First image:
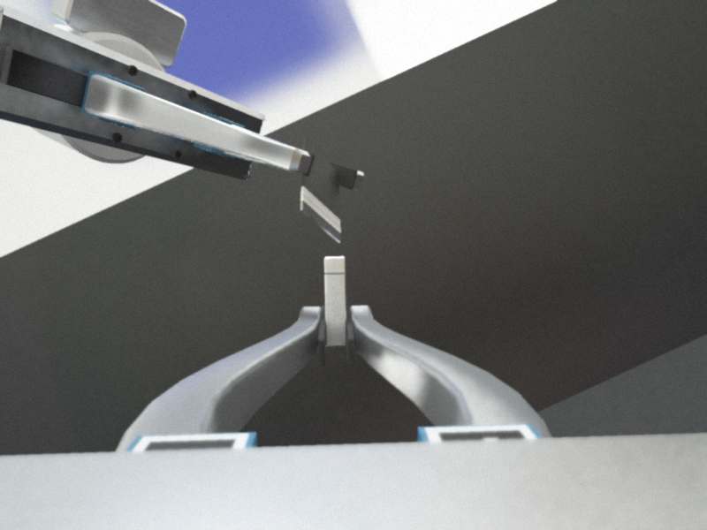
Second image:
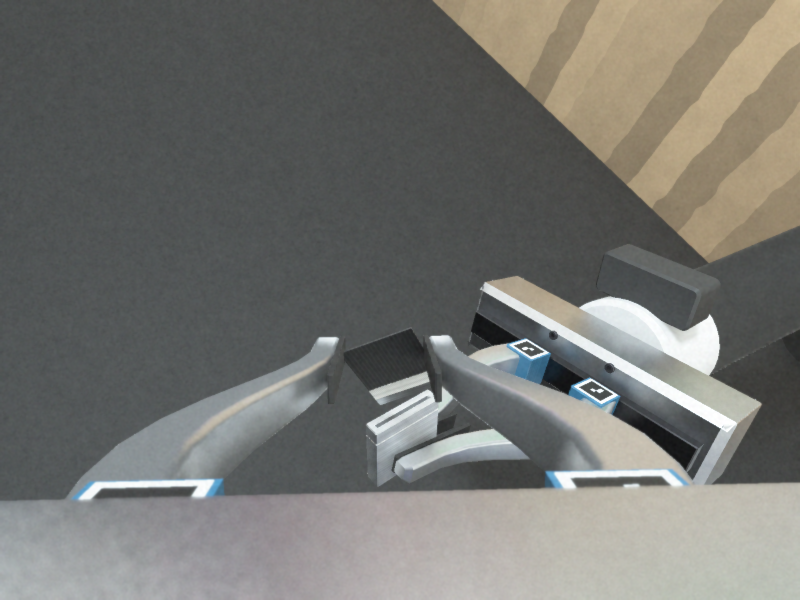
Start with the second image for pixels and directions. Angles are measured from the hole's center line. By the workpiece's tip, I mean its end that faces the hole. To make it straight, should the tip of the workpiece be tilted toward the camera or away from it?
The tip should be tilted 17° toward the camera.
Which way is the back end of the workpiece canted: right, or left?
It's canted left.
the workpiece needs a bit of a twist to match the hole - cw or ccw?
ccw
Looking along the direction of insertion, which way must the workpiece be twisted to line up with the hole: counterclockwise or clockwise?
counterclockwise
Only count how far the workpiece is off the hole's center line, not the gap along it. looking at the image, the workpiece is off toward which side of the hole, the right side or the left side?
the right side
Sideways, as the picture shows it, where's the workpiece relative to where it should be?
Too far right
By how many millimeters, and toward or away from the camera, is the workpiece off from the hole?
3.5 mm toward the camera.
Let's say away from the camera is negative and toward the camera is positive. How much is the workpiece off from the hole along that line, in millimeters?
+3.5 mm
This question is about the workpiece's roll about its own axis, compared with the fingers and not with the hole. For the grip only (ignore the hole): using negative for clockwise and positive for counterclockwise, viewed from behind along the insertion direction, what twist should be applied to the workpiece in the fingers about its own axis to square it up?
-7°
